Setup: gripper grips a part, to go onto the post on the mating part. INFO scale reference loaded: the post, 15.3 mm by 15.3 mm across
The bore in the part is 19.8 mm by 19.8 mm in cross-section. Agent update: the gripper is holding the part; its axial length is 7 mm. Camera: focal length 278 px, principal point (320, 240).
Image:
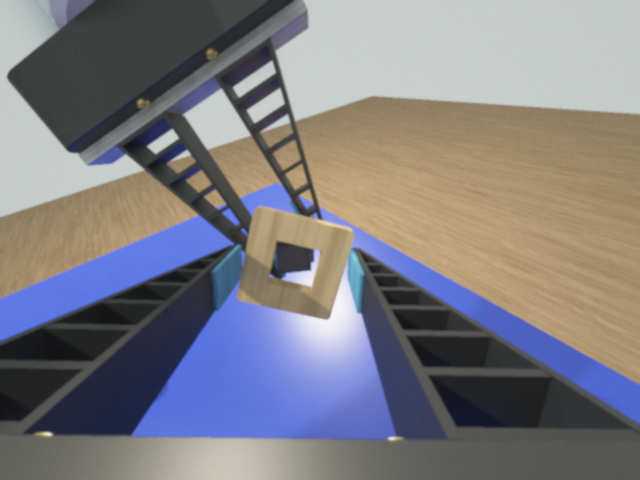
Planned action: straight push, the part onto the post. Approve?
Not yet. Twist the part 20 degrees anticlockwise, as seen from its rear end. Then slide it straight on.
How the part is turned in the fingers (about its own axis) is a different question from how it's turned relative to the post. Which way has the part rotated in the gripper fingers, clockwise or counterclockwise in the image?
Clockwise
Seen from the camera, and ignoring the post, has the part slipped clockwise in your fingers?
Yes
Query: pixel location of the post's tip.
(292, 258)
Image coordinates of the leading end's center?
(295, 261)
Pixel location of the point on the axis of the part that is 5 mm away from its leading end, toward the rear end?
(294, 265)
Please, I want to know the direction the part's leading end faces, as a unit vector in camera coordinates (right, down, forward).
[-0.01, -0.25, 0.97]
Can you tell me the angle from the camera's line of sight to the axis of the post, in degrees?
19
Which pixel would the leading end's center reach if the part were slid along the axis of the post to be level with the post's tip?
(295, 260)
